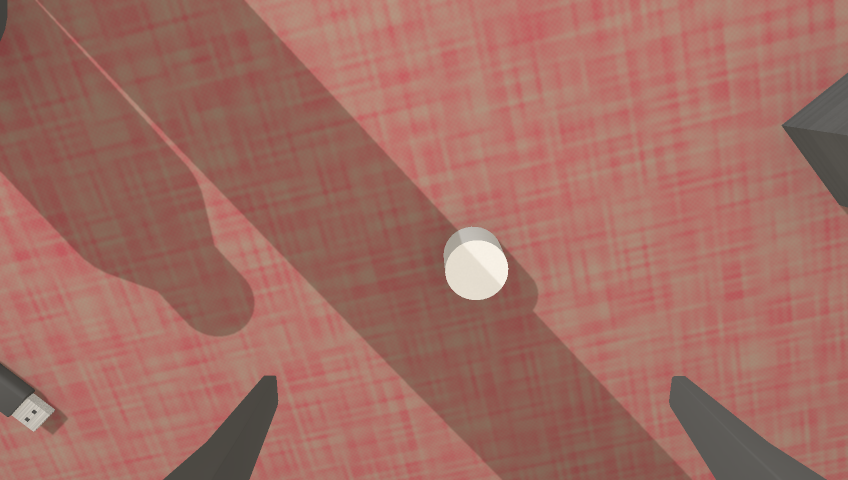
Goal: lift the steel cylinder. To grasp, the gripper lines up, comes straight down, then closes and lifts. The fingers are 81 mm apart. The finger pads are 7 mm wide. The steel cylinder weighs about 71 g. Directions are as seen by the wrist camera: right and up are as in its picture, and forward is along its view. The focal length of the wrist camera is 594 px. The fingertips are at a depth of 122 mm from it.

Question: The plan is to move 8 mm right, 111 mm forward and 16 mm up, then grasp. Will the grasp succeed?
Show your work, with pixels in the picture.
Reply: Open fingertips: (367, 276) and (573, 277)
Their height above the table: 13 mm
Way in: clear.
The fingers overlap it by 7 mm from their tips.
Width at the pads: 23 mm
Once gripped, the pads press on it about 5° from head-on.
Weight: about 71 g
Center of mass: (474, 262), 5 mm horizontally from the middle of where it's gripped
The pads can hold that.
Answer: Yes

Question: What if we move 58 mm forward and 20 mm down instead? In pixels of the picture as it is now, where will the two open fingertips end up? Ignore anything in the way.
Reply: (325, 406) and (591, 406)

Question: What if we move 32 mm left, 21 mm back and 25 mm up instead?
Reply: (58, 272) and (532, 272)

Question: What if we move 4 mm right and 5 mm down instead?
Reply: (294, 412) and (688, 413)

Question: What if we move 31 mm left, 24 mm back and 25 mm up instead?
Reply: (53, 276) and (541, 276)
